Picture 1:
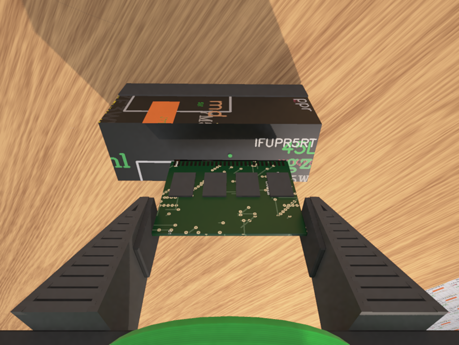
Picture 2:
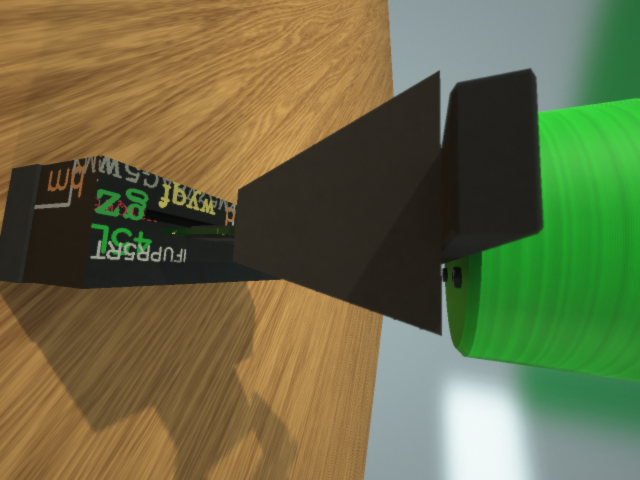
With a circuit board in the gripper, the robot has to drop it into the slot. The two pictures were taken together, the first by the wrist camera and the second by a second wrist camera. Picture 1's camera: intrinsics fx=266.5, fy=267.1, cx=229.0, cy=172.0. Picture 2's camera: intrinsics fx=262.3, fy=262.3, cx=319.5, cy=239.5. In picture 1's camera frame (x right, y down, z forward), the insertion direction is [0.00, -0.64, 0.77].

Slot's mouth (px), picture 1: (230,162)
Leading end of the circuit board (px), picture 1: (229,162)
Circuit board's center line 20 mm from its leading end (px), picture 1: (229,190)
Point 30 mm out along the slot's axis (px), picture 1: (230,204)
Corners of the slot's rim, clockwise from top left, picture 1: (173,159), (286,160), (285,165), (174,164)
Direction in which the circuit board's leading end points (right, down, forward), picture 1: [0.00, -0.64, 0.77]
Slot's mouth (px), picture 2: (213,228)
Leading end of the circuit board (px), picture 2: (225,240)
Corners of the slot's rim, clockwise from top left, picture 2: (145,208), (254,233), (254,240), (144,218)
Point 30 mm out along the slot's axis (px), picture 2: (275,227)
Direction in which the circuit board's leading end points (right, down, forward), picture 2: [-0.93, -0.01, 0.36]
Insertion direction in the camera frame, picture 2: [-0.93, -0.01, 0.36]
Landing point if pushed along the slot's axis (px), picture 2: (212,240)
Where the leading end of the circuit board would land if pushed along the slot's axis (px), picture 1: (229,154)
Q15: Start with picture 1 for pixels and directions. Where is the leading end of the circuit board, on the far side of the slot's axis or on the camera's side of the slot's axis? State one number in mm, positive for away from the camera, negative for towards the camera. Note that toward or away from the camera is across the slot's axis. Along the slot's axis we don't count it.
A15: -5.3
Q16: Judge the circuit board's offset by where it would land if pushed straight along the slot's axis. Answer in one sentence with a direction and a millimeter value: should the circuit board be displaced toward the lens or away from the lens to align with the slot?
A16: It should be displaced 5.3 mm away from the lens.
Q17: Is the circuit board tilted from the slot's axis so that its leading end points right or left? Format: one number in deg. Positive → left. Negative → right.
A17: 0
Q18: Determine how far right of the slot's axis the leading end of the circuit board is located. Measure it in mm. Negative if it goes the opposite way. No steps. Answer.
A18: -0.3
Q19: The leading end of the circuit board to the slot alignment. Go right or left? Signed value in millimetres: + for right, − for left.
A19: 0.3
